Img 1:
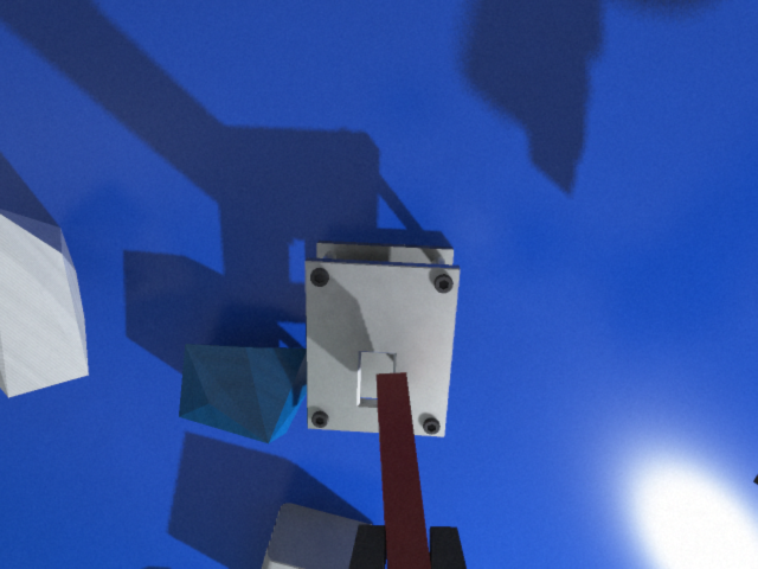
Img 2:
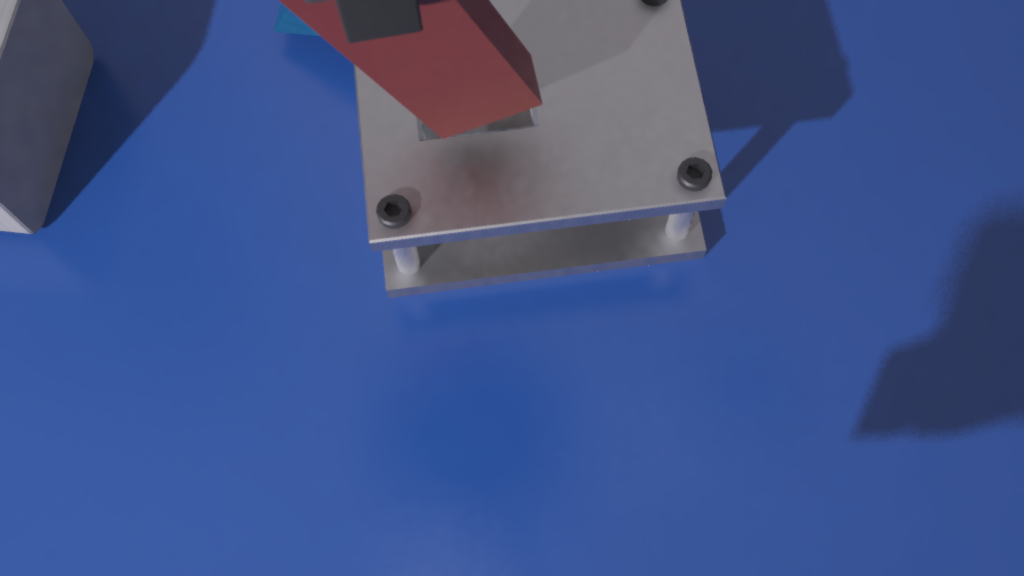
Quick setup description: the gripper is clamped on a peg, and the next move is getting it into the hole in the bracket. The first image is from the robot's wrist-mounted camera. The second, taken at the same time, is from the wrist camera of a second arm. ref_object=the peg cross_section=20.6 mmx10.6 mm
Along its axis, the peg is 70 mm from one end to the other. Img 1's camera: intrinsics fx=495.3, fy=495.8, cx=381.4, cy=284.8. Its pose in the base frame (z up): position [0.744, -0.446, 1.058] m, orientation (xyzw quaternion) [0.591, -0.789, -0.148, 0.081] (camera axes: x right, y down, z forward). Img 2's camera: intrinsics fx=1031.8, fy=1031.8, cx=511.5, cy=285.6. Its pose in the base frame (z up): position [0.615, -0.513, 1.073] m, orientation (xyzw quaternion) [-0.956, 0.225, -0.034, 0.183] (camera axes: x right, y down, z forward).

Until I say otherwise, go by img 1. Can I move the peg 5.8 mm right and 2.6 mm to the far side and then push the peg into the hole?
No. That move goes the wrong way. Tilt the peg's rear end 7° left and 19° to the near side, pivoting on its tip. Turn it 3° clockwise, as seen from its rear end. Move the peg 5.8 mm left and 2.6 mm to the far side. Then slide it straight in.
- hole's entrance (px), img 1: x=376, y=380
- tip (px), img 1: x=391, y=389
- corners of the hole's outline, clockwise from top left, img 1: x=360, y=353, x=393, y=355, x=391, y=406, x=359, y=404
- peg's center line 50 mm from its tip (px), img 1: x=403, y=529
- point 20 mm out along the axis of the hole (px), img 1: x=372, y=410
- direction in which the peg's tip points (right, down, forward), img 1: [-0.06, -0.62, 0.78]
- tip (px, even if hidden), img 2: x=488, y=99
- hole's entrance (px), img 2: x=475, y=103
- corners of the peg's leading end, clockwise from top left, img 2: x=442, y=96, x=528, y=65, x=537, y=103, x=449, y=133
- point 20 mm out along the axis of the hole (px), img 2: x=469, y=45
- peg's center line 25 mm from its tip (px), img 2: x=437, y=45
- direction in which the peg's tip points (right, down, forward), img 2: [0.33, 0.20, 0.92]
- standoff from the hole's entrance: 10.3 mm
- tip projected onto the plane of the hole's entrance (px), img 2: x=490, y=126
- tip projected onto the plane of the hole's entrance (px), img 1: x=392, y=375
